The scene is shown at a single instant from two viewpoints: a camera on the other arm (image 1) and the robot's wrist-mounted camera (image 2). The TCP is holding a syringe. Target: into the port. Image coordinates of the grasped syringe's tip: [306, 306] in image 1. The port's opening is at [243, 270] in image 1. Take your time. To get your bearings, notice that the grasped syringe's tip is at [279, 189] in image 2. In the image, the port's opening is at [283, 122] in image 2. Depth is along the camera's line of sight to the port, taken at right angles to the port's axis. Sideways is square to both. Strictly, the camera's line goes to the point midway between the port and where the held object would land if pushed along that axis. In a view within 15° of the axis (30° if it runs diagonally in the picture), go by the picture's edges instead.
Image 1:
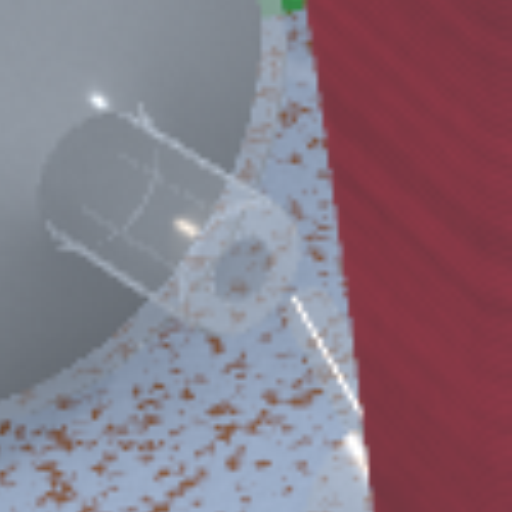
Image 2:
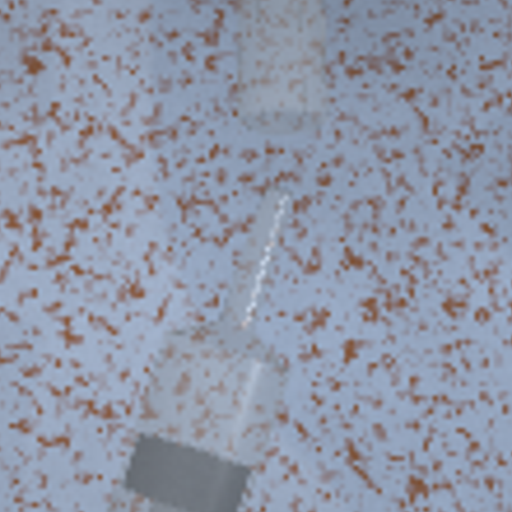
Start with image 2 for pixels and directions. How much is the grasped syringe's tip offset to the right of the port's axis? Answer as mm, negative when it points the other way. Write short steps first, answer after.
Tip at [279, 189], port at [283, 122]
Gap along the axis ≈ 8.4 mm
Pushed straight in, it lands at [278, 119]
Its miss has a component of 4.5 px to the left
Scale that way ≈ 8.77 px/mm
Offset = 4.5 / 8.77 = 0.5 mm
=> -0.5
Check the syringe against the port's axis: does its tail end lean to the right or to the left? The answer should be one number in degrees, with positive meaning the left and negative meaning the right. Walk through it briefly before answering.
Tip at [279, 189]
30 mm back along its center line: [197, 444]
If it were straight, that would be at [281, 457]
The difference has a component of 84.9 px to the left
At about 9.06 px/mm, that's 84.9 / 9.06 = 9.4 mm
Its tail end leans asin(9.4 / 30) = 18° that way, so its tip points to the right
=> +18
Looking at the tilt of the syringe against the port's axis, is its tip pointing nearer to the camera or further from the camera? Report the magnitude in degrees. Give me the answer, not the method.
6 degrees nearer
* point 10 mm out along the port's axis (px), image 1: [331, 326]
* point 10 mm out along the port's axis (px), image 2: [284, 207]
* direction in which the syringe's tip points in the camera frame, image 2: [0.31, -0.95, -0.05]
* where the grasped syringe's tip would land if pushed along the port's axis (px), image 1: [232, 259]
